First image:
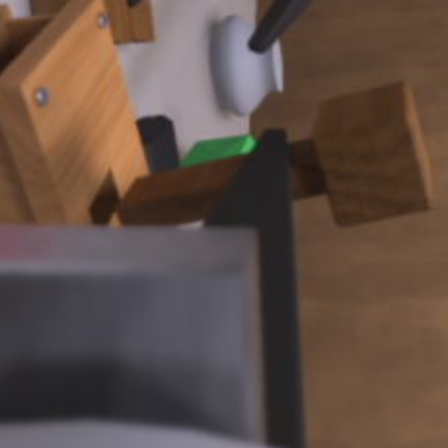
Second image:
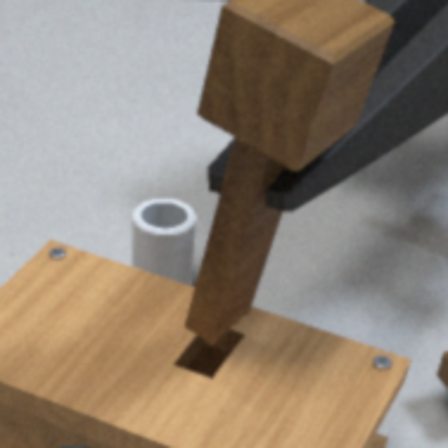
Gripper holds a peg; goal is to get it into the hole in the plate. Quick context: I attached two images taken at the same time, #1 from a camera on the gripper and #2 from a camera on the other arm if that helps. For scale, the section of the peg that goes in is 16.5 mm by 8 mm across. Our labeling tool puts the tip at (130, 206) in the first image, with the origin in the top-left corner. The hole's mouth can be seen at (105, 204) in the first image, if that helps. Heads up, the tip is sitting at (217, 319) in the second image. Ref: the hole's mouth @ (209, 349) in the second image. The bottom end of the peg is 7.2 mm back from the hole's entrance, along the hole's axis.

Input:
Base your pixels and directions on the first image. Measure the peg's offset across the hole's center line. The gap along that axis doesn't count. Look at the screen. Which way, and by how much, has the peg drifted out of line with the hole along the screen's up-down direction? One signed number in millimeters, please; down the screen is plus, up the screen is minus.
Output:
+1.2 mm
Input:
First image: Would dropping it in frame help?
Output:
No
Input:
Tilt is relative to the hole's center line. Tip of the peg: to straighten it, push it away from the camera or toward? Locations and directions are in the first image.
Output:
Toward
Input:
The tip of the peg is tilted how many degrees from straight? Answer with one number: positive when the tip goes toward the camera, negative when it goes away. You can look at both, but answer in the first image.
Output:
-5.4°
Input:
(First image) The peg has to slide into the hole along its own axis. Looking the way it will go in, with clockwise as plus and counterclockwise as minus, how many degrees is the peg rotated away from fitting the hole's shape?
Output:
+7.9°
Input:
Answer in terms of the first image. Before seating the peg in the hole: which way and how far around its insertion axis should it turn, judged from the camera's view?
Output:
counterclockwise 7.9°
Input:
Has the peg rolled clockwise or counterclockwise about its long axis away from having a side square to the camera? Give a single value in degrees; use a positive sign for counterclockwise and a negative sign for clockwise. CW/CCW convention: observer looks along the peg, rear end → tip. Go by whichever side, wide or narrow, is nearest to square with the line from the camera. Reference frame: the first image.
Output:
22.8
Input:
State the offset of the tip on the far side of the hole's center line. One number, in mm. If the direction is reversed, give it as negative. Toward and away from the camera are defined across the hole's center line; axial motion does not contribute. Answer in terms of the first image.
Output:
-2.1
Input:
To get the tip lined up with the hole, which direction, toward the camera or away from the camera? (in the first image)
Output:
Away
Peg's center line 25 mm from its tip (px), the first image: (224, 185)
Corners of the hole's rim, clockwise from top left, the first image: (110, 166), (120, 199), (99, 244), (88, 209)
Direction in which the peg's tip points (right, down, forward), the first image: [-0.96, 0.22, 0.18]
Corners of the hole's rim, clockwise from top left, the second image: (207, 321), (245, 334), (212, 379), (172, 364)
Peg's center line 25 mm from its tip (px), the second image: (243, 232)
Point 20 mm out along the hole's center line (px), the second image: (216, 278)
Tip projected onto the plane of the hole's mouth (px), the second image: (214, 344)
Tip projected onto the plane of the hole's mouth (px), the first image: (102, 209)
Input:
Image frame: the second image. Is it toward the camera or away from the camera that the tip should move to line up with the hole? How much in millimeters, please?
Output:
2.2 mm toward
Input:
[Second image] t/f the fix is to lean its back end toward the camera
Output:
false
